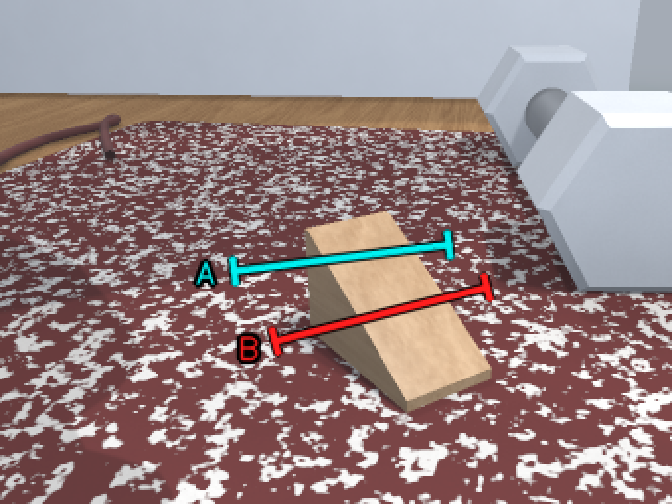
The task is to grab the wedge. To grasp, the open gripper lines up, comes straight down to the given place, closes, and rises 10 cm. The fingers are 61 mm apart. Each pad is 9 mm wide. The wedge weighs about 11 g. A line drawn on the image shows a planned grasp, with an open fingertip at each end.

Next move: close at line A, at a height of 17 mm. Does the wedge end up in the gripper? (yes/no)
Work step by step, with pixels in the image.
Open fingertips: (234, 270) and (448, 244)
Way in: clear.
The fingers overlap it by 12 mm from their tips.
They meet a corner or a slope.
That's too steep for friction to hold.
Answer: no
